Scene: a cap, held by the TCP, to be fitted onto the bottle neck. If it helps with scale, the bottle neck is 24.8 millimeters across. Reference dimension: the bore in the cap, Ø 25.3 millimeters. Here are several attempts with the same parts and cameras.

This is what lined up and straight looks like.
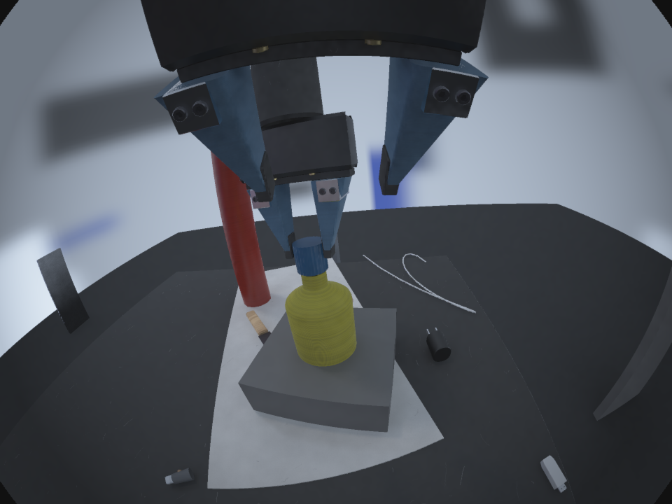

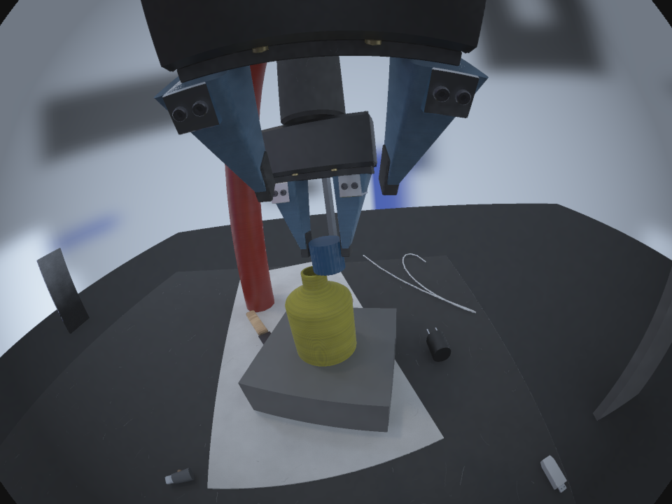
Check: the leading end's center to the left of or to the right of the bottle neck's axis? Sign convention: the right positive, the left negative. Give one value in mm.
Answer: 15.5
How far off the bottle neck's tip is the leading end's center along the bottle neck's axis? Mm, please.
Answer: 1.9 mm

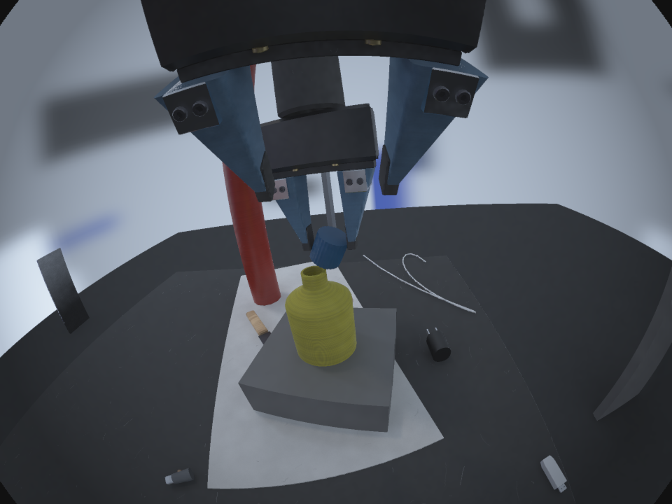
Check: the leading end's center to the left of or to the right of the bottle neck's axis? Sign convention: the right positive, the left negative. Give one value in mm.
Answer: 13.0
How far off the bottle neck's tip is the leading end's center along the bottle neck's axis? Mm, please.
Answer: 8.8 mm

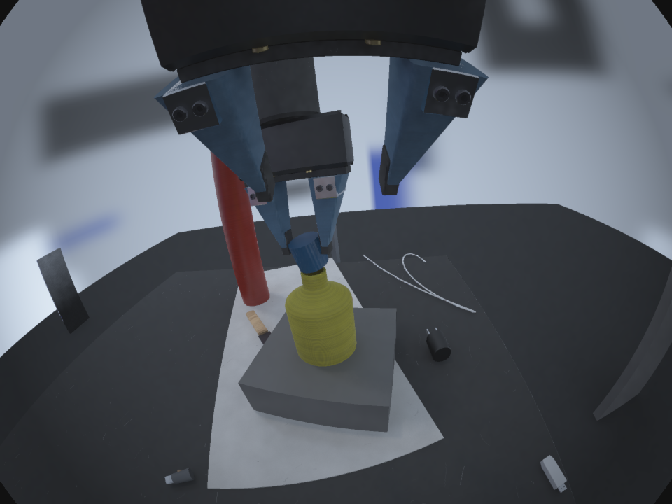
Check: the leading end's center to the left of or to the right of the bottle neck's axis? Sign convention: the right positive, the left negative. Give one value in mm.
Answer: 2.1
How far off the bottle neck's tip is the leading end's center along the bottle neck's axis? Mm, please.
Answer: 4.8 mm

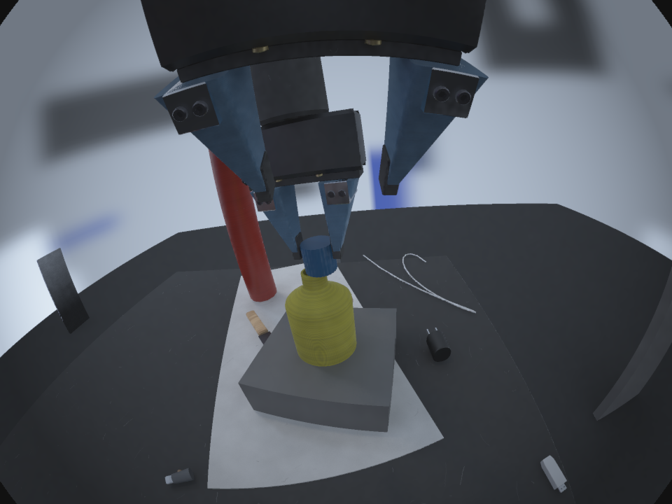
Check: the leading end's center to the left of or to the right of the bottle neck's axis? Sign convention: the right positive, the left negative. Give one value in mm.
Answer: 8.2
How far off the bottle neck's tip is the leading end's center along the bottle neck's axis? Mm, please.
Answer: 2.5 mm

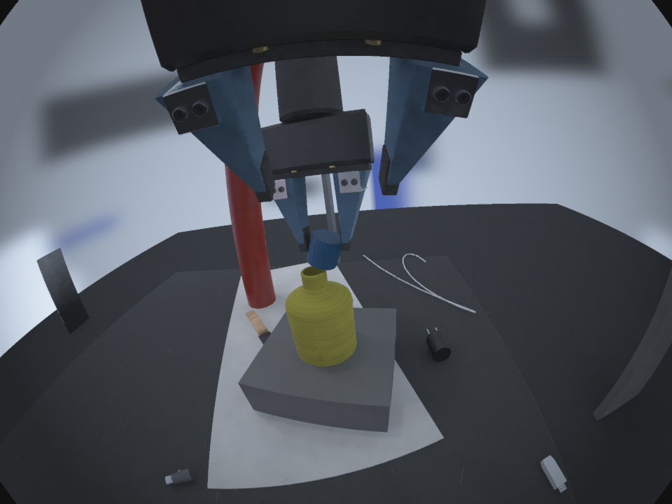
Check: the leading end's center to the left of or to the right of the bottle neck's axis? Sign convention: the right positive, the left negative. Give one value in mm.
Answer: 9.4
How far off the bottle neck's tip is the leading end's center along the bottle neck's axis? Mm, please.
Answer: 5.7 mm

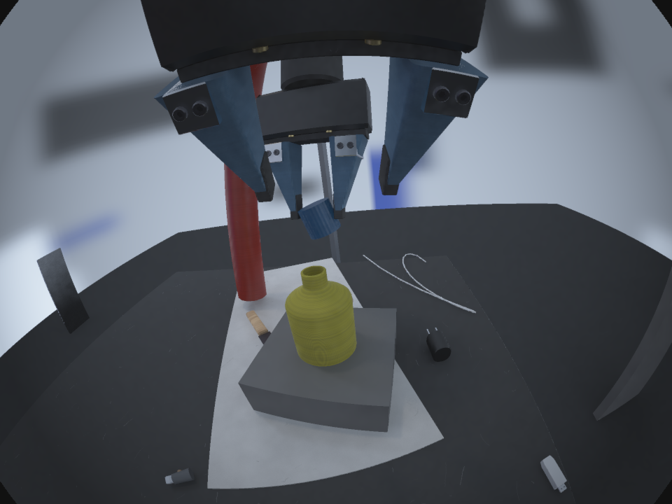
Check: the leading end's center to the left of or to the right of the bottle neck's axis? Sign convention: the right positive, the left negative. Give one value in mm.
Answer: 17.3
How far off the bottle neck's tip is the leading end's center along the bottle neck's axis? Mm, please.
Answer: 35.8 mm

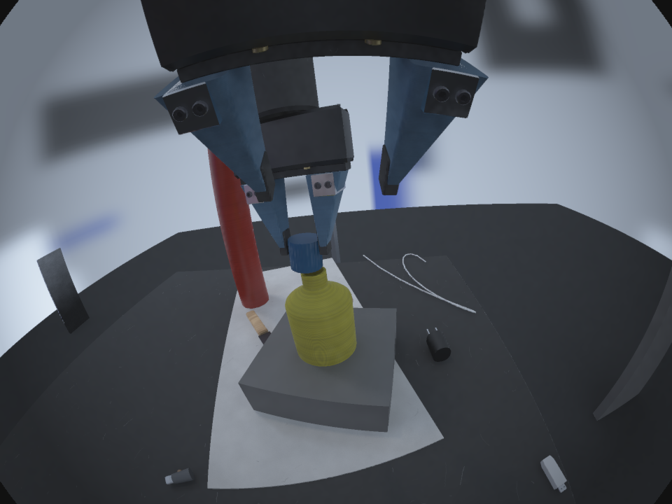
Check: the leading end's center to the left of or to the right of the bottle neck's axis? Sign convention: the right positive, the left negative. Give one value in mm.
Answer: -5.1
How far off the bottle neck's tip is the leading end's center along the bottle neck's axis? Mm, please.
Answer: 7.4 mm
